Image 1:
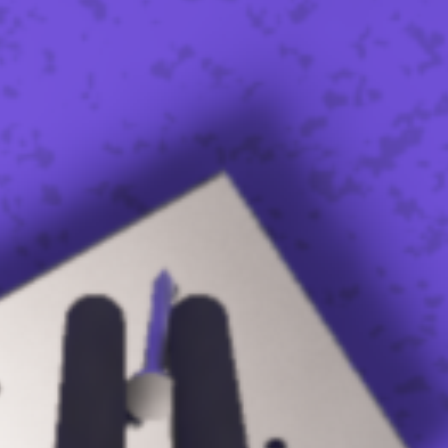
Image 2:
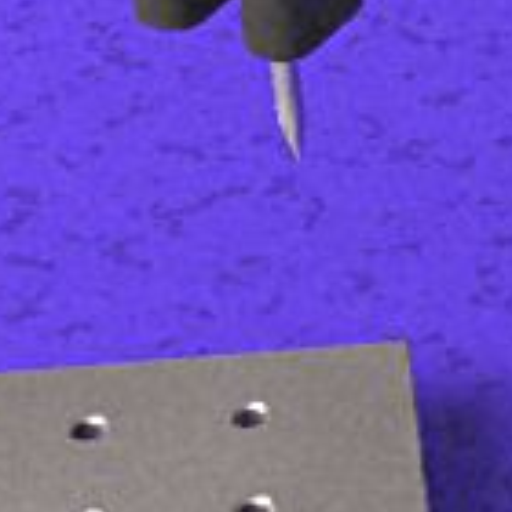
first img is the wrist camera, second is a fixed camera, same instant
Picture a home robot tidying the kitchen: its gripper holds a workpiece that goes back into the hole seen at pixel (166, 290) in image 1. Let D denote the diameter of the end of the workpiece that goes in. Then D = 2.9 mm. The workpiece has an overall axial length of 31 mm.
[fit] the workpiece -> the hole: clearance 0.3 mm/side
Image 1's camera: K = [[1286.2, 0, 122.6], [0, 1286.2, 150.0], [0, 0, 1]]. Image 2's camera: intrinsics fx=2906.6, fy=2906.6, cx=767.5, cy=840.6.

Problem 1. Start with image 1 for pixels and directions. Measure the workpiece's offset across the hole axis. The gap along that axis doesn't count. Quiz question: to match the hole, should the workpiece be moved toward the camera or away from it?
Away from it
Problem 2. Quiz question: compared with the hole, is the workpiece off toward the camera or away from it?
Toward it
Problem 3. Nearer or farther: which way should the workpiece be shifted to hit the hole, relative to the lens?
Farther
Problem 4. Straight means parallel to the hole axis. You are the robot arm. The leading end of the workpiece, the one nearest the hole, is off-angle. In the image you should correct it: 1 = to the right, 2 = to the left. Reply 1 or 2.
2
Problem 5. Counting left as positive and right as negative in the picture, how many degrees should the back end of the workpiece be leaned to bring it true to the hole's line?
-2°
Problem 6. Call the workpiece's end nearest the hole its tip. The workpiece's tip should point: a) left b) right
a
